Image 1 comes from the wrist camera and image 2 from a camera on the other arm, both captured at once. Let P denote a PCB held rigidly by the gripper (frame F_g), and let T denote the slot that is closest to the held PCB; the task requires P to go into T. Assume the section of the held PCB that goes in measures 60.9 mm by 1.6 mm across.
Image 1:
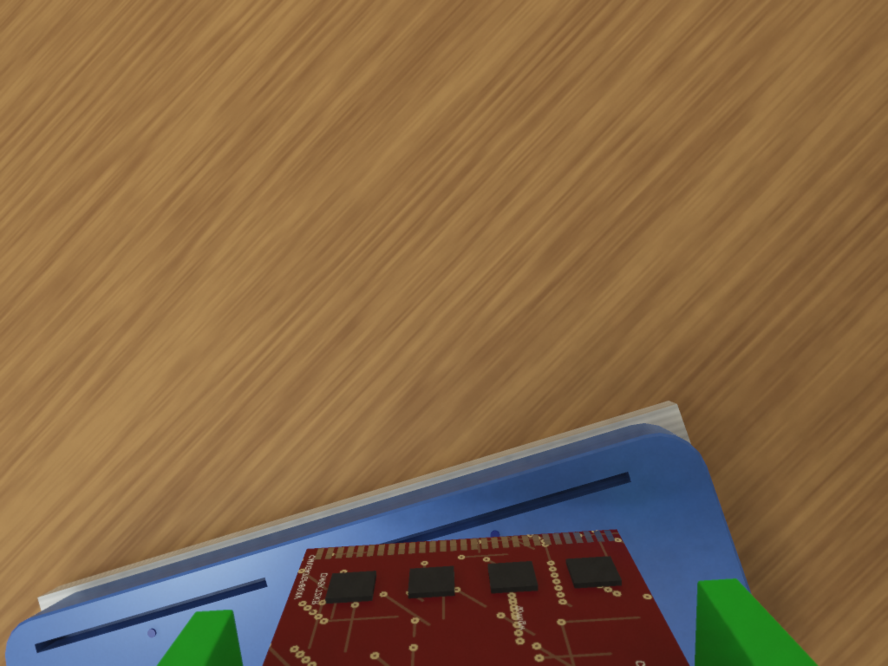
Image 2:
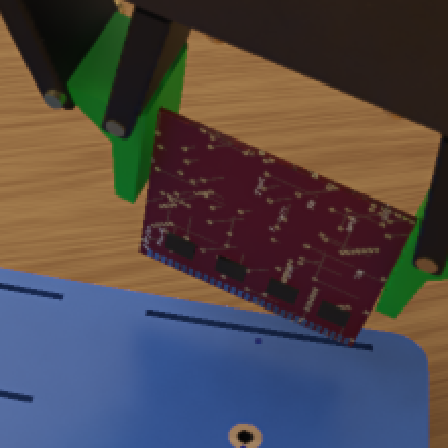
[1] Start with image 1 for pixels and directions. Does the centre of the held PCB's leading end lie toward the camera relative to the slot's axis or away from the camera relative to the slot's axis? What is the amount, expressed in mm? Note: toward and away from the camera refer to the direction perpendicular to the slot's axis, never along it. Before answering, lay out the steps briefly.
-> Image 1: leading end at (461, 542), slot at (489, 517)
Image 2: leading end at (245, 297), slot at (259, 330)
Let g be the gap along the axis, d the offset away from image 1's camera, and s the offset to the right in image 1
s ≈ -4.5 mm
In image 1 it looks 5.7 mm out along the axis: 0.29 g + 0.96 d + 0.06 s = 5.7
In image 2 it looks 7.7 mm out along the axis: 0.67 g - 0.65 d - 0.35 s = 7.7
Solving: g = 11.7 mm, d = 2.7 mm
Final answer: away, 2.7 mm
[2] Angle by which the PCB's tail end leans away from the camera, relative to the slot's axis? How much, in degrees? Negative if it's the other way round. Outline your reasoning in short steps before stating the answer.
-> If it were straight, the PCB would be seen about 20° from end-on
It's seen about 33° from end-on
Its tail end leans 33 - 20 = 13° away from the camera, so its leading end points toward the camera
Final answer: 13
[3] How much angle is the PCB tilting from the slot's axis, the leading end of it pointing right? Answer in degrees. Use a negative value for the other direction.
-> -10
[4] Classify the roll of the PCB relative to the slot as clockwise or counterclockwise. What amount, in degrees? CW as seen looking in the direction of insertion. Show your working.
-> Across its leading end, its midline runs from (312, 551) to (611, 532)
Matched to the slot, that would run from (322, 584) to (605, 497)
So it's rolled about 15° clockwise
Final answer: clockwise, 15°
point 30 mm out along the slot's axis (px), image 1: (480, 571)
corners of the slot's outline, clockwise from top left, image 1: (357, 550), (625, 472), (629, 482), (360, 559)
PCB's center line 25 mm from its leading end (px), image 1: (466, 635)
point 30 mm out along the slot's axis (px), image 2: (275, 251)
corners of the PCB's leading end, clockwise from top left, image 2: (144, 249), (350, 341), (348, 346), (142, 254)
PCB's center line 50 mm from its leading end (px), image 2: (277, 196)
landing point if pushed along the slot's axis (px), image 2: (240, 327)
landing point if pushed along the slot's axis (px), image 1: (466, 523)
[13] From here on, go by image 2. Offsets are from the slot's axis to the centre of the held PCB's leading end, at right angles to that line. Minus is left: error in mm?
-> -5.2 mm
